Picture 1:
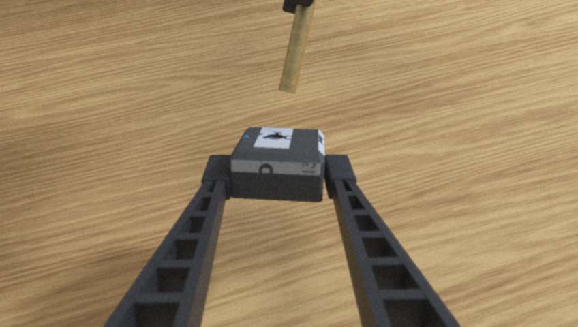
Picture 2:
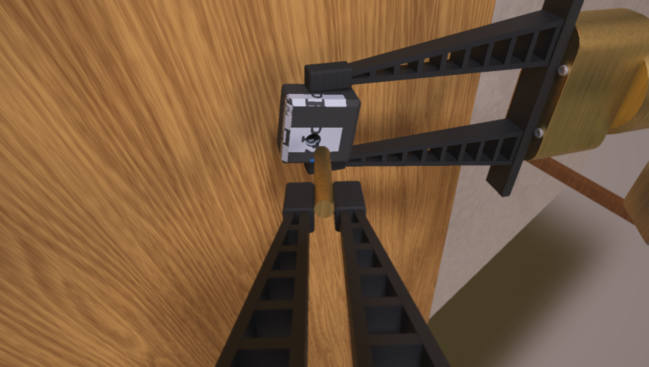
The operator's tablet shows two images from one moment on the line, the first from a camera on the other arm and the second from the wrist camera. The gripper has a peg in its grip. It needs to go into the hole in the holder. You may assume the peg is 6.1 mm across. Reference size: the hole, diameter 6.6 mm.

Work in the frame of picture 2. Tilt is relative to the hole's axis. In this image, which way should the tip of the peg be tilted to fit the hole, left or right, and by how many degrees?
Left, 7 degrees
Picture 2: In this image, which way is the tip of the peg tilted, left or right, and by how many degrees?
Right, 7 degrees
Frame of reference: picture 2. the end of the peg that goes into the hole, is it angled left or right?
right
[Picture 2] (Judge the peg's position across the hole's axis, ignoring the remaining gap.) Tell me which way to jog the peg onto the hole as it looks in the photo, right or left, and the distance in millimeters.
Left, 1.4 millimeters
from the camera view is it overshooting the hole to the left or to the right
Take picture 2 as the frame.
to the right
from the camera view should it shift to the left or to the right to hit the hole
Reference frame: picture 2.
to the left
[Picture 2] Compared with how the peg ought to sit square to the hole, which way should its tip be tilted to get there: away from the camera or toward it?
Toward it
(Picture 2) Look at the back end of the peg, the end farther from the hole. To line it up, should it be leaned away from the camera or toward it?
Away
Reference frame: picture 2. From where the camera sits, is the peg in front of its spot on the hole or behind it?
in front
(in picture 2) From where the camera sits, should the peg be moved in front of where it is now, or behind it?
behind
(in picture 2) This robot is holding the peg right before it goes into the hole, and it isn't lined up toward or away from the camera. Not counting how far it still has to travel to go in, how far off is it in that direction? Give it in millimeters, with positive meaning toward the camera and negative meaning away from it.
+4.1 mm
